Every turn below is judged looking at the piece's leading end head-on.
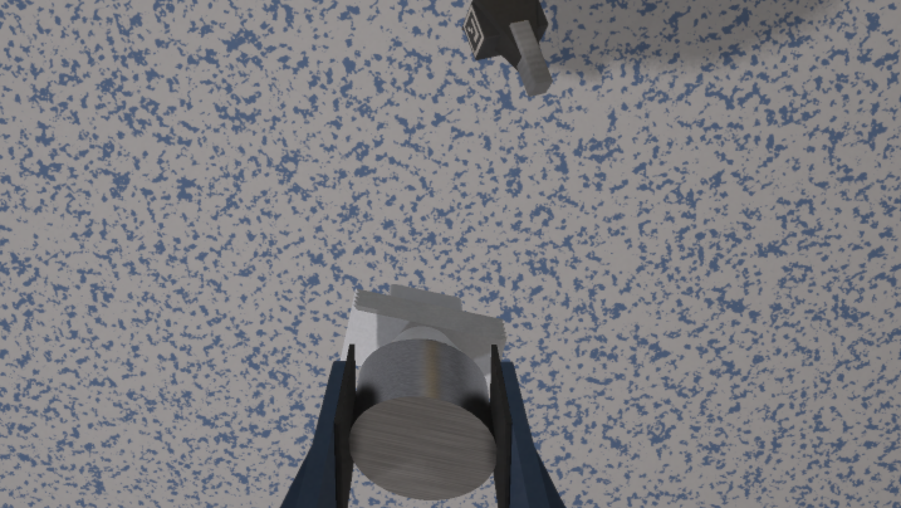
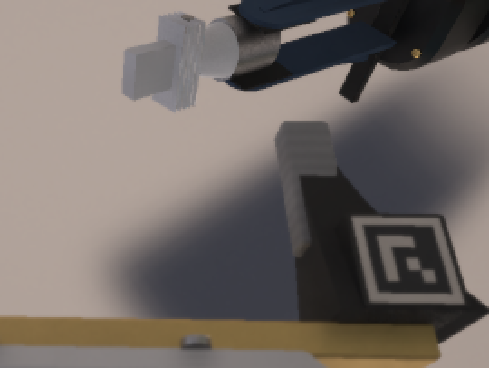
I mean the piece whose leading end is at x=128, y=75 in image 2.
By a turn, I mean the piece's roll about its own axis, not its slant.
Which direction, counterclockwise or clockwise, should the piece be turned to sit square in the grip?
Clockwise
